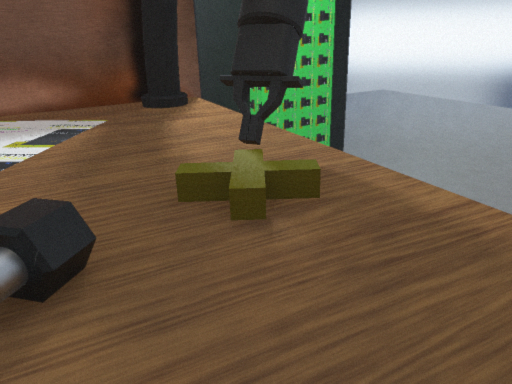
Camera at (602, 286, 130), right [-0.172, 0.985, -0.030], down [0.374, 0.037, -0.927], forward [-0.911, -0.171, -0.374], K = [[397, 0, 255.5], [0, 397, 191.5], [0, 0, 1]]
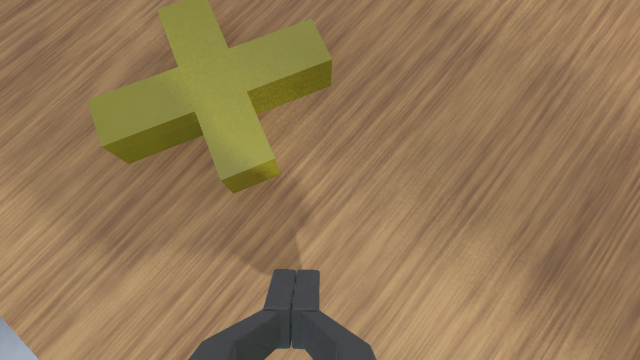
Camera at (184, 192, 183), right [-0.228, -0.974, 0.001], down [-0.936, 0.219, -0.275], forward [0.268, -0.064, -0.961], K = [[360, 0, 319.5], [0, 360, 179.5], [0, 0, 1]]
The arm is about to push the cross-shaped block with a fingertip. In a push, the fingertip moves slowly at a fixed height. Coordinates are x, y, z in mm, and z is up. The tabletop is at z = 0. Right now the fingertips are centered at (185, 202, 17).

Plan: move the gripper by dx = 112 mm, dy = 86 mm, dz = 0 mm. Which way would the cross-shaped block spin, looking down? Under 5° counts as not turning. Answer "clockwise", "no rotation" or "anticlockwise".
clockwise

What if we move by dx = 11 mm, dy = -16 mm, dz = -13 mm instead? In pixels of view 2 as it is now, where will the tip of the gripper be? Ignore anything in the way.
(325, 255)

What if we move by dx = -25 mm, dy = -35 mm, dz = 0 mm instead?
(389, 325)

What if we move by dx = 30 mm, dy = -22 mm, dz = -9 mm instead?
(328, 214)

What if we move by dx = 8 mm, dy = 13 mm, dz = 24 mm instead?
(254, 272)
